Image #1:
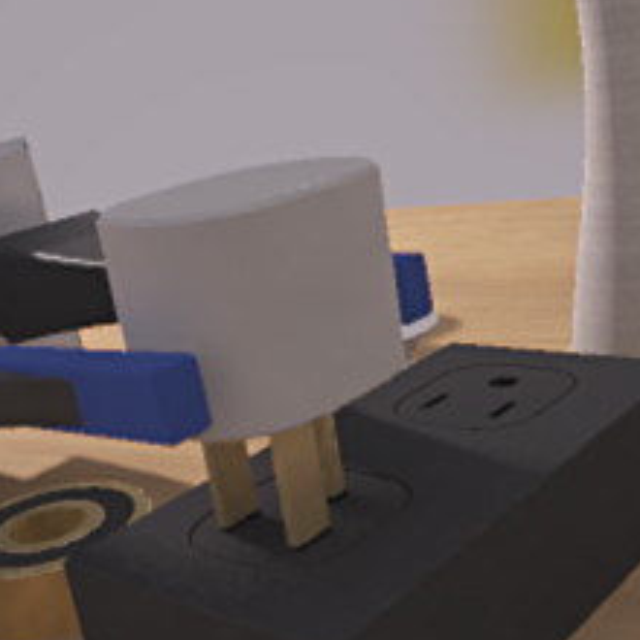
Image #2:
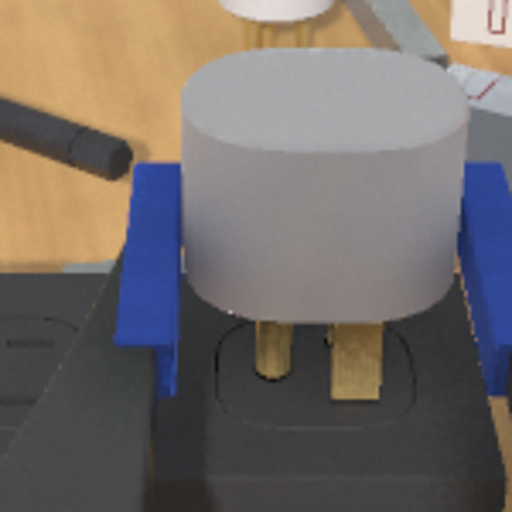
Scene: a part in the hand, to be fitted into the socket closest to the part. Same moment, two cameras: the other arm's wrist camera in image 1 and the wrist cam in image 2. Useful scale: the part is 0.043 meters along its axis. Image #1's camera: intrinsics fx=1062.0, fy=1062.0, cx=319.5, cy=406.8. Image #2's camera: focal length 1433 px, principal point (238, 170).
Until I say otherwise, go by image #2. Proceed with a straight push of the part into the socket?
Yes. It's lined up and straight, so slide it straight in.
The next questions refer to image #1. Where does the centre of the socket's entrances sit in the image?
(301, 513)
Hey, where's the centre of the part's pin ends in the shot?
(299, 511)
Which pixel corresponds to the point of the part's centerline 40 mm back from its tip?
(245, 213)
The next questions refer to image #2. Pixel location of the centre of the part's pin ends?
(315, 369)
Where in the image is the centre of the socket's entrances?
(314, 370)
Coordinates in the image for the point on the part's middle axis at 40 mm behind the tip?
(323, 116)
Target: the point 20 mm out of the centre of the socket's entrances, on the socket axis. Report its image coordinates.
(318, 250)
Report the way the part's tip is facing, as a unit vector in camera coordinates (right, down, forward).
[0.00, 0.86, 0.50]
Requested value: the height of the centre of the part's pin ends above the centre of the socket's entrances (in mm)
0.3 mm
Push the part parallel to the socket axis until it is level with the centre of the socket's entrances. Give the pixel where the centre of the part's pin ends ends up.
(315, 371)
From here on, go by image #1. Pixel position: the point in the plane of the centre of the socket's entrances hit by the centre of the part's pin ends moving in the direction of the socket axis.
(299, 513)
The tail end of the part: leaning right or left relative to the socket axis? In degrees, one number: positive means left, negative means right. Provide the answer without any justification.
0.0
